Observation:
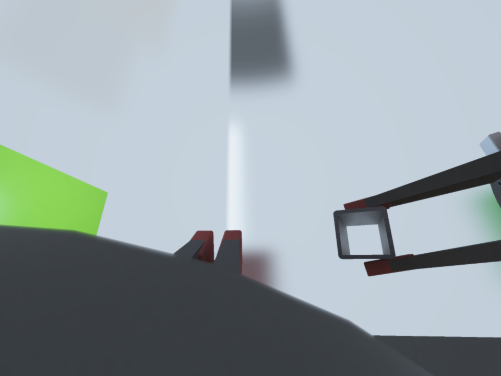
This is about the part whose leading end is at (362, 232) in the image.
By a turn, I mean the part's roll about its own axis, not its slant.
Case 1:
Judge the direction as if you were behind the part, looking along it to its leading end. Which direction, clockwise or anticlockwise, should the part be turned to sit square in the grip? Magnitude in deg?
10° clockwise
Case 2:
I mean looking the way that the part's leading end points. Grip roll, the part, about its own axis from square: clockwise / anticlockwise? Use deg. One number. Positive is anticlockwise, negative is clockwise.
10
